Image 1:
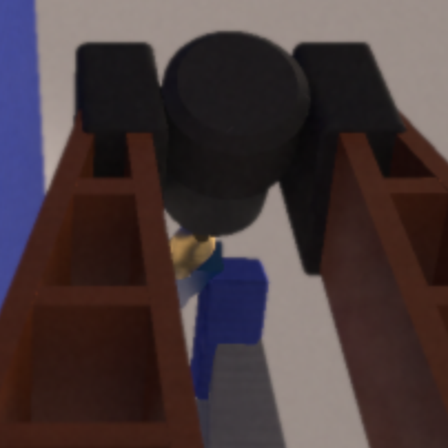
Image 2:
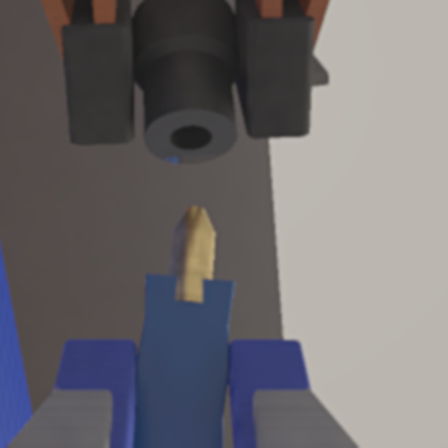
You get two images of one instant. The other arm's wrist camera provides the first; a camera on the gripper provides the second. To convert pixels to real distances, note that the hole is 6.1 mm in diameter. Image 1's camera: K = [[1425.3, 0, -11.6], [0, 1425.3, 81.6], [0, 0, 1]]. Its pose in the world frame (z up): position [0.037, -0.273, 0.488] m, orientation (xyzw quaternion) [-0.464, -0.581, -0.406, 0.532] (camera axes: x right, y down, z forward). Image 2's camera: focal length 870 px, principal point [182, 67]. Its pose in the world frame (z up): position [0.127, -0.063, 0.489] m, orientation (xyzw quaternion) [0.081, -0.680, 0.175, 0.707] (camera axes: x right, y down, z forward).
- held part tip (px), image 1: [201, 234]
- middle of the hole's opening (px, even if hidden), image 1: [211, 188]
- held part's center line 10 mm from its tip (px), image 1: [182, 254]
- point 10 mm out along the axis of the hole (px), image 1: [202, 225]
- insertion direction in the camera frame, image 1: [-0.01, -0.54, -0.84]
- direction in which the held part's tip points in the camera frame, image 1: [0.12, -0.38, -0.92]
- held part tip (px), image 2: [196, 209]
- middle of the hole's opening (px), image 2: [190, 137]
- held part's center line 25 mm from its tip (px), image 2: [179, 408]
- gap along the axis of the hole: 11.8 mm
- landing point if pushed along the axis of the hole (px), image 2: [191, 136]
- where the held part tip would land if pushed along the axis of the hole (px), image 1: [212, 191]

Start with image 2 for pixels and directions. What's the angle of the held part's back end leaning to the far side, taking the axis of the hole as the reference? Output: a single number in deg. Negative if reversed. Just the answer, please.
10

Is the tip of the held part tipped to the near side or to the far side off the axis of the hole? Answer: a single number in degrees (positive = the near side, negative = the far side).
10

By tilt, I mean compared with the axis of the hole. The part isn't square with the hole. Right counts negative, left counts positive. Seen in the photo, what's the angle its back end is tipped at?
8°

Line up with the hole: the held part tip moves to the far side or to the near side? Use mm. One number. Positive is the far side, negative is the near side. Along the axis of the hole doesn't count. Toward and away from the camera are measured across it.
0.3

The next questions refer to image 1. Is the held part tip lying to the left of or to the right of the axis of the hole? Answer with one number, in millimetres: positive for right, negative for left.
0.1
